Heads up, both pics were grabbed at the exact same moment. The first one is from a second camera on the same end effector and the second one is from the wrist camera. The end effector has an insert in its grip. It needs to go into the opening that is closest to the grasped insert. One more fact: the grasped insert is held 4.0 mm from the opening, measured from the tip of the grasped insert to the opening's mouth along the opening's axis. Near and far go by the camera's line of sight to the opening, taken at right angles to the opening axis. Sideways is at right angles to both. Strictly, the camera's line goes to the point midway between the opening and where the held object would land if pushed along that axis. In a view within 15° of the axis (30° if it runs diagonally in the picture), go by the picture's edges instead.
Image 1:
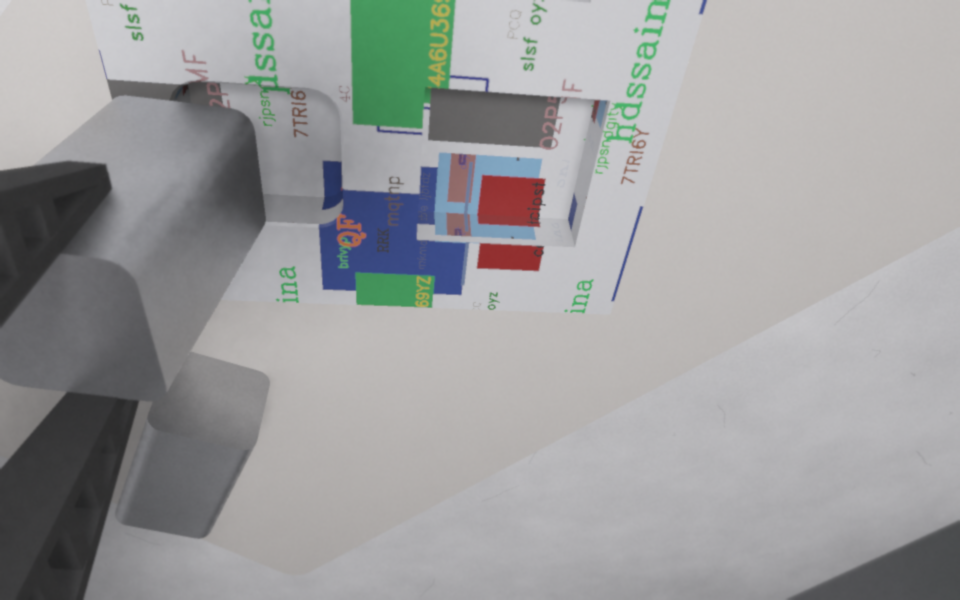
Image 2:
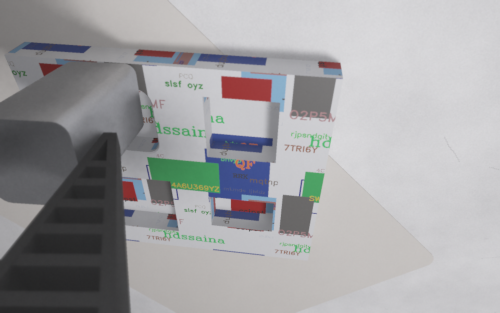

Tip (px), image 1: (191, 168)
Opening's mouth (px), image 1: (262, 160)
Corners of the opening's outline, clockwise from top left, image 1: (166, 80), (339, 92), (343, 227), (195, 219)
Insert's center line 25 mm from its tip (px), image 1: (142, 226)
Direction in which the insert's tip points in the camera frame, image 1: [0.07, -0.62, 0.78]
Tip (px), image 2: (105, 97)
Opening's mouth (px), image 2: (117, 121)
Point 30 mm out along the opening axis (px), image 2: (89, 160)
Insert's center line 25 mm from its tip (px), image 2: (78, 122)
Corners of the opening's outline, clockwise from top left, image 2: (70, 84), (148, 90), (160, 154), (91, 147)
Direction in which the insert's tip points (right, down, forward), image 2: [0.08, -0.52, 0.85]
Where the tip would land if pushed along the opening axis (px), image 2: (108, 93)
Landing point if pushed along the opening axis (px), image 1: (195, 159)
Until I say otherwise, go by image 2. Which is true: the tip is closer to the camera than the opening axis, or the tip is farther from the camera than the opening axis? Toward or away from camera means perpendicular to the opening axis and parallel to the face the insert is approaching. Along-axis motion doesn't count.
Closer
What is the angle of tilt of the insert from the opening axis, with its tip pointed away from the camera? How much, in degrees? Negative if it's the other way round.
7.3
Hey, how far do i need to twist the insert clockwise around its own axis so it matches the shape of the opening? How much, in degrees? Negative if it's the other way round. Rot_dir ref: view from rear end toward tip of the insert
0.8
